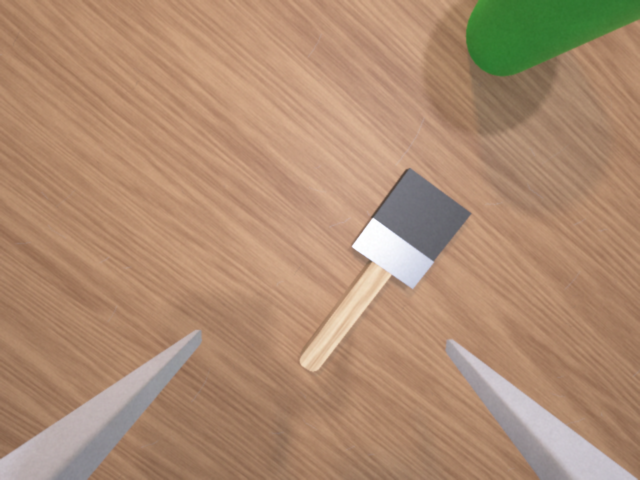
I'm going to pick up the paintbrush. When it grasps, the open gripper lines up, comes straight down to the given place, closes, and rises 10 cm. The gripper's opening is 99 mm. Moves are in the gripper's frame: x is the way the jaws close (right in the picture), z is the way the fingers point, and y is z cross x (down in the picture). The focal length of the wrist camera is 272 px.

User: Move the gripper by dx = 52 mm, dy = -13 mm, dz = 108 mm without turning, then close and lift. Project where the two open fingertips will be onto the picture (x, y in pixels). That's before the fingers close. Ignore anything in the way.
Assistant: (327, 253) and (454, 257)

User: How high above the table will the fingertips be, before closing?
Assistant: 6 mm

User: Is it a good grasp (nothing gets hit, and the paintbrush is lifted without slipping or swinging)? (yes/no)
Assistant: yes
